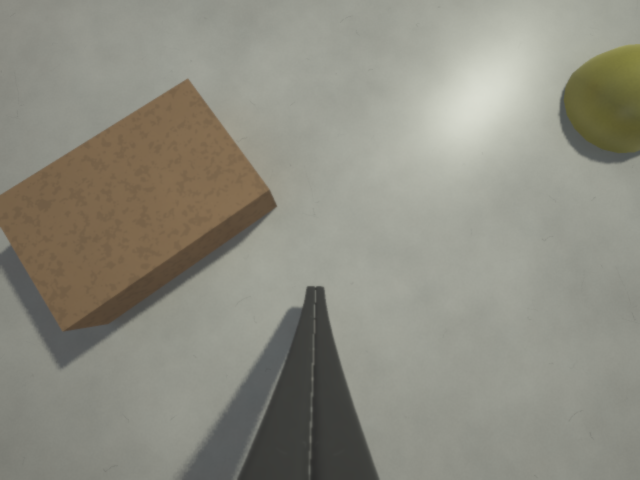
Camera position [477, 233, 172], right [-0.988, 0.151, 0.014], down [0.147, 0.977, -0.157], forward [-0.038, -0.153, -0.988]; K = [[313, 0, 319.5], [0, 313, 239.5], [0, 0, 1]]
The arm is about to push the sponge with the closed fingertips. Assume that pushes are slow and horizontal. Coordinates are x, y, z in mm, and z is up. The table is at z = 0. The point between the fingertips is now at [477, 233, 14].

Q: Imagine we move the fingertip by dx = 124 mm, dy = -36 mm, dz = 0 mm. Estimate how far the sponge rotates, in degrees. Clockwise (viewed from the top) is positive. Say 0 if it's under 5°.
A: 29

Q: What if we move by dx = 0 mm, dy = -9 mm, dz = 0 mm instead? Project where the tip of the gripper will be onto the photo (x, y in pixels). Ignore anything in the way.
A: [312, 272]
